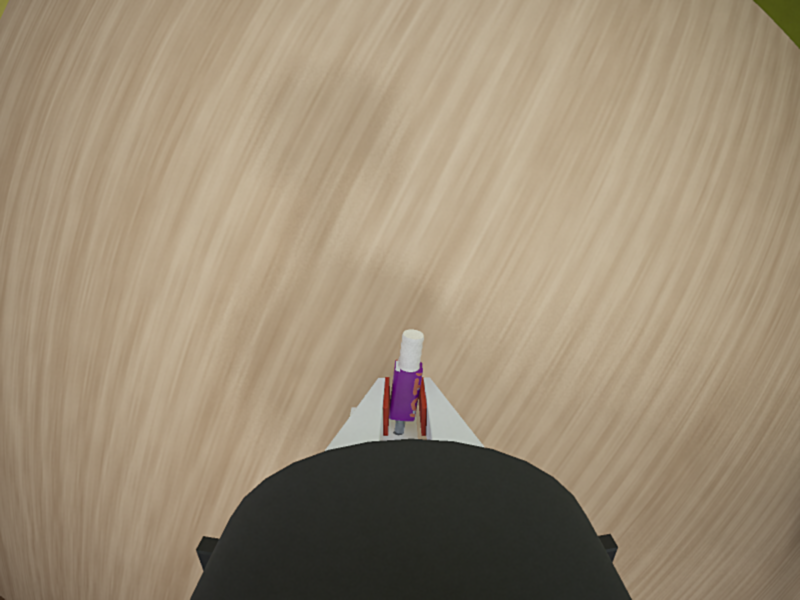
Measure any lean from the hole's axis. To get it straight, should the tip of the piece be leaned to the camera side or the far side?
Lean it 11° to the camera side.
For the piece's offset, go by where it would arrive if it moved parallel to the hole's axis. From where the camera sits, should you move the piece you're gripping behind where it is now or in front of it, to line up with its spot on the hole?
Behind
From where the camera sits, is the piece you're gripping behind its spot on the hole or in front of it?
In front
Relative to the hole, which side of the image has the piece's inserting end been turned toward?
Left
